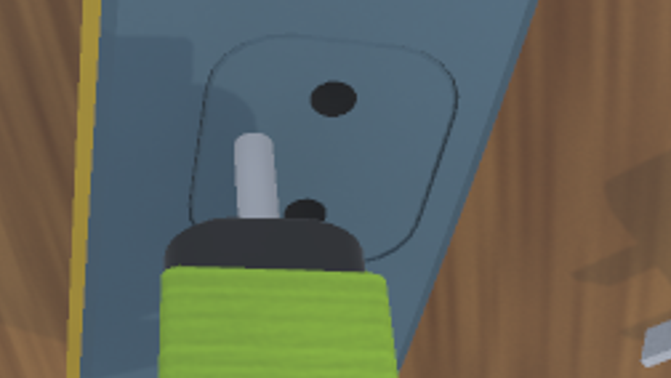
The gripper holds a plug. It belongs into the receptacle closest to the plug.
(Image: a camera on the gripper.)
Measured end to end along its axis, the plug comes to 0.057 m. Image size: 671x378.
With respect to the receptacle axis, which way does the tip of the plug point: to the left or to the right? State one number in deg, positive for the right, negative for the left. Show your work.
Tip at [247, 198]
10 mm back along its center line: [252, 264]
If it were straight, that would be at [250, 261]
The difference has a component of 0.8 px to the right
At about 8.83 px/mm, that's 0.8 / 8.83 = 0.1 mm
Its tail end leans asin(0.1 / 10) = 1° that way, so its tip points to the left
=> -1
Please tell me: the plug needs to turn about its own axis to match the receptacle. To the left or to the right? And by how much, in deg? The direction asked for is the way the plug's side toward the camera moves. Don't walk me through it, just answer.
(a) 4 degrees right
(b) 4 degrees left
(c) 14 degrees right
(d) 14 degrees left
a
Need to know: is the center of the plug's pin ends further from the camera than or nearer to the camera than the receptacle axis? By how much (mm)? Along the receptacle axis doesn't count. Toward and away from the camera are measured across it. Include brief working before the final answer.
Tip at [247, 198], receptacle at [318, 159]
Gap along the axis ≈ 4.5 mm
Pushed straight in, it lands at [246, 173]
Its miss has a component of 8.8 px further from the camera
Scale that way ≈ 6.01 px/mm
Offset = 8.8 / 6.01 = 1.5 mm
=> further, 1.5 mm
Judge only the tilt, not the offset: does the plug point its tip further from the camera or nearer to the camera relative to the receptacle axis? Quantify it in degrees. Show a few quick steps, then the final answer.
If it were straight, the plug would be seen about 45° from end-on
It's seen about 48° from end-on
Its tail end leans 48 - 45 = 3° further from the camera, so its tip points nearer to the camera
=> nearer, 3 degrees
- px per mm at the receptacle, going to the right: 8.3
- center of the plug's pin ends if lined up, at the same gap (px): [321, 185]
